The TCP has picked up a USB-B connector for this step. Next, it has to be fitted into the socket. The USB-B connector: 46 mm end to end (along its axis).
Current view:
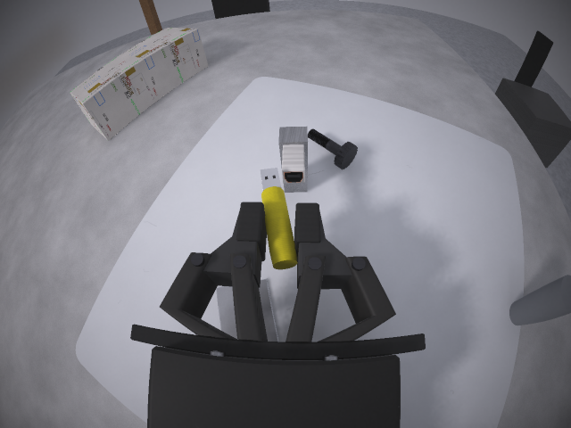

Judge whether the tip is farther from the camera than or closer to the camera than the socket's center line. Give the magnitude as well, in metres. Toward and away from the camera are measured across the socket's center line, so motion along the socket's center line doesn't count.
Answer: 0.0049 m closer
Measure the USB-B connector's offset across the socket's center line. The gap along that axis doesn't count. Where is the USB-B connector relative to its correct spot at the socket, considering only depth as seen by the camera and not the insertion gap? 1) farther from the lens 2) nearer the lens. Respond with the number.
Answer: 2
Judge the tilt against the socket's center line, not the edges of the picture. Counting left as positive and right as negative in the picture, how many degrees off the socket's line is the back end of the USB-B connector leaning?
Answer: -10.7°
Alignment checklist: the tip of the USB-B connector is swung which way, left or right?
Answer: left
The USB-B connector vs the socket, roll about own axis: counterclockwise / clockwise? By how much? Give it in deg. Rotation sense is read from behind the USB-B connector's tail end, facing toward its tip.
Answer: 3.3 degrees clockwise
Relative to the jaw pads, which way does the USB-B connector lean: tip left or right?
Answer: Left
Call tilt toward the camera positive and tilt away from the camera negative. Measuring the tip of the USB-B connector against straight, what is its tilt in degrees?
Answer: -3.1°
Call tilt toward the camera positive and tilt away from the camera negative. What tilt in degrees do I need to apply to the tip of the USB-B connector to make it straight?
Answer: +3.1°
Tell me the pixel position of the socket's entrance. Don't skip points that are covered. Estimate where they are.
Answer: (293, 177)
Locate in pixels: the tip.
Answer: (269, 173)
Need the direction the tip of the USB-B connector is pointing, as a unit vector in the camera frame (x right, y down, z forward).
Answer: [-0.17, -0.83, 0.53]
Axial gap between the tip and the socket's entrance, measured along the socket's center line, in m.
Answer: 0.0021 m
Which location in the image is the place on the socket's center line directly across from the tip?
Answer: (293, 180)
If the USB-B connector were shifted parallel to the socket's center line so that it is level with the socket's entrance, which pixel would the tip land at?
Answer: (269, 169)
